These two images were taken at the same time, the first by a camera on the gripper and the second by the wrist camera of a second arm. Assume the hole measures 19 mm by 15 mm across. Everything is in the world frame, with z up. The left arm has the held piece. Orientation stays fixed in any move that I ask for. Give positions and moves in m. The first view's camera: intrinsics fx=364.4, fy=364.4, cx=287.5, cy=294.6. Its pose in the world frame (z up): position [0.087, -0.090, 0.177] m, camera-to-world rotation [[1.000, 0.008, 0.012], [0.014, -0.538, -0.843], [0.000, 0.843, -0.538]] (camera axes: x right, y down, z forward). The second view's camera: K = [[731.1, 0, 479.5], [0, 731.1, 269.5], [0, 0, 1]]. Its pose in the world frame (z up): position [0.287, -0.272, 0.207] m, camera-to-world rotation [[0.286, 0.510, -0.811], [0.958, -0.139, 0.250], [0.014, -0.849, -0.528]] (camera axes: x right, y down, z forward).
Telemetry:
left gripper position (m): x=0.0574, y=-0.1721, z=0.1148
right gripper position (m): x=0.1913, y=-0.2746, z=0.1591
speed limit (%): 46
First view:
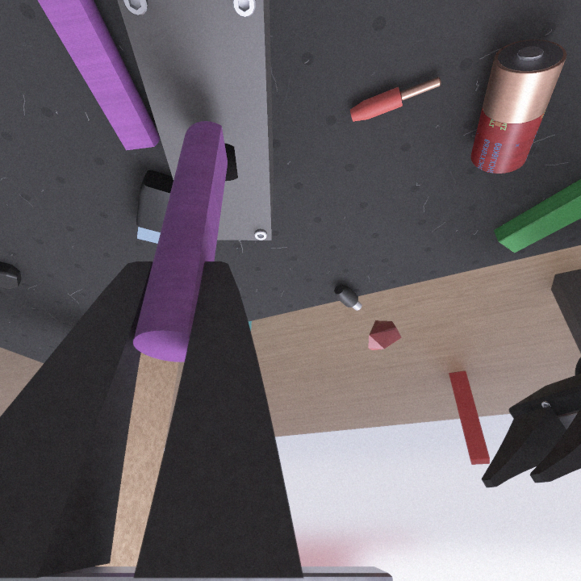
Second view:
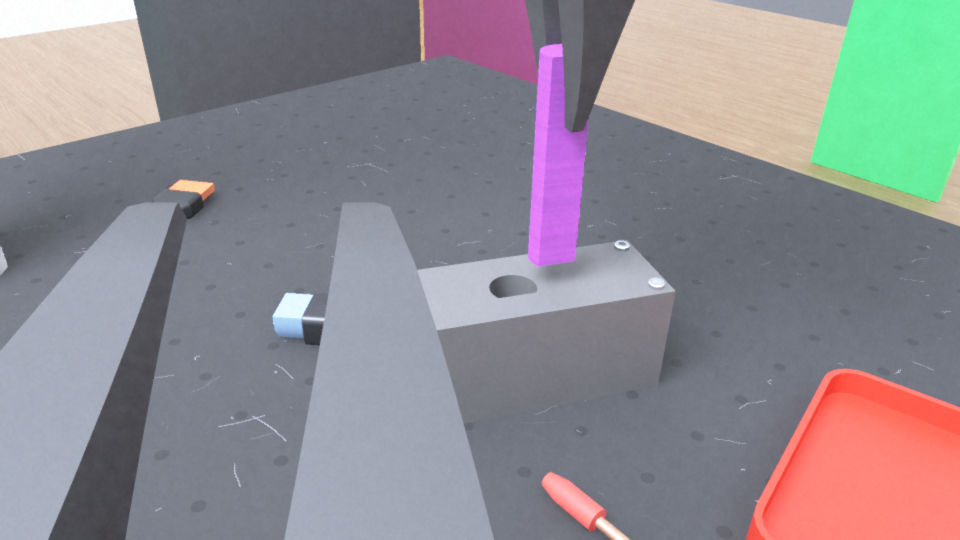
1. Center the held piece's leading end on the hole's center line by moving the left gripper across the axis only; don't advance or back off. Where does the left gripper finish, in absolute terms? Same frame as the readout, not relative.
x=0.0588, y=-0.1881, z=0.1148
